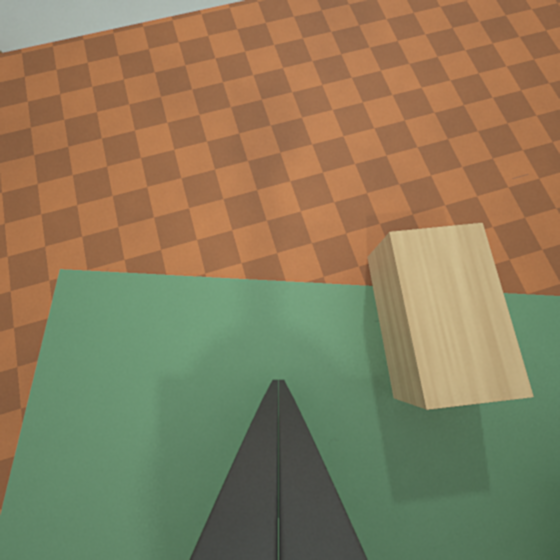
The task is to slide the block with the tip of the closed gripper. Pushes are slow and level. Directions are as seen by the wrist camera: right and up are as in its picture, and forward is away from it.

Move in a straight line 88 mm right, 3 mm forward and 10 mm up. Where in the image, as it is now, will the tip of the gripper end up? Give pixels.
[472, 361]

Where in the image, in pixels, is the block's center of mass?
[435, 314]

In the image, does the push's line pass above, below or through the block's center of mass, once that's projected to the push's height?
Below it

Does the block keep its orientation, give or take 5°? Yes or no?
No

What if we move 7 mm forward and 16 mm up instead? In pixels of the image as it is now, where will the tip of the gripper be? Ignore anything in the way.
[278, 345]
